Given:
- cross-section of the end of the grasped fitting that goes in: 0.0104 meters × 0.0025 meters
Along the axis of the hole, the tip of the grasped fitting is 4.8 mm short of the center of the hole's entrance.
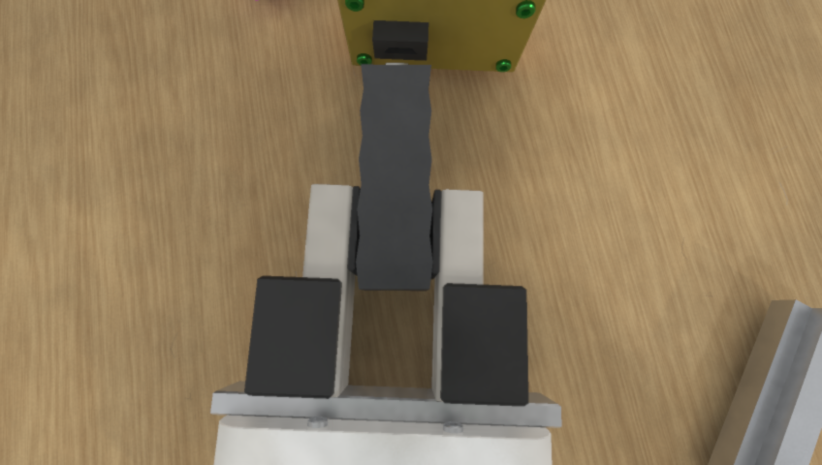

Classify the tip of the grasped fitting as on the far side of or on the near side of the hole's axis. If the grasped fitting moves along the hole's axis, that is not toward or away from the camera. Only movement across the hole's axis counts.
far side

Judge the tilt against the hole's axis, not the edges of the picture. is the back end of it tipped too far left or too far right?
right

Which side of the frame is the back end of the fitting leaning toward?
Right

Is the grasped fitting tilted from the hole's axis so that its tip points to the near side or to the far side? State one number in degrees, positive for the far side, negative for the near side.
-1.5
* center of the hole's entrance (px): (400, 50)
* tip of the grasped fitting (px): (397, 65)
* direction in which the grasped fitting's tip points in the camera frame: [0.00, -0.99, 0.17]
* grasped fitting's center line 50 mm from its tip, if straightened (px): (389, 212)
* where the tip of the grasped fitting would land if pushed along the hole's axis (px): (397, 52)
